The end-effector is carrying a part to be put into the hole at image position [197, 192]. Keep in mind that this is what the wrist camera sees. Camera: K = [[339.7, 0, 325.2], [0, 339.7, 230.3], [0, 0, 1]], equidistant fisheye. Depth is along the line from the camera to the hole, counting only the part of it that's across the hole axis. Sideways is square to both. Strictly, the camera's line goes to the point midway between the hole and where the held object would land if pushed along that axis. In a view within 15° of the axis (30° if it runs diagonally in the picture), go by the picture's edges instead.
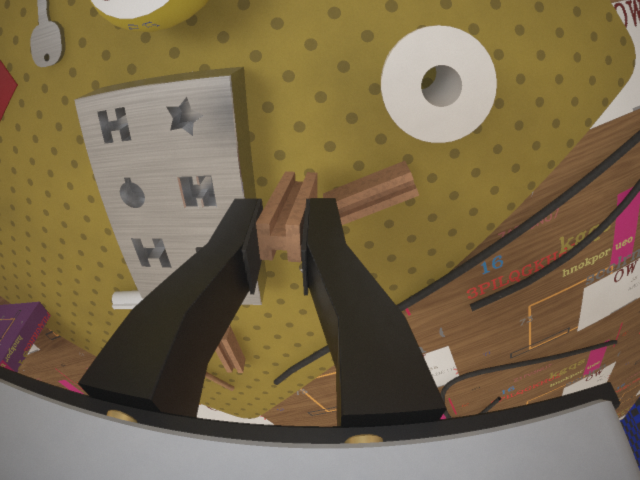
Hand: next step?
Tilt the part's rear end 6.9° right, pivoting on its leading end. Shift the part 36.5 mm left and 21.1 mm to the far side. Then slide it straight in.

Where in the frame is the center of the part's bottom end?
(301, 186)

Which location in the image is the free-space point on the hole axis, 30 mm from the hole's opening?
(169, 236)

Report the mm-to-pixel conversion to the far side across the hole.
2.1

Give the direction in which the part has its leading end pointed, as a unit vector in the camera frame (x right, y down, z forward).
[0.10, -0.50, 0.86]

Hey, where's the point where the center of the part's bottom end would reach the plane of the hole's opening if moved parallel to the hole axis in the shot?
(301, 185)
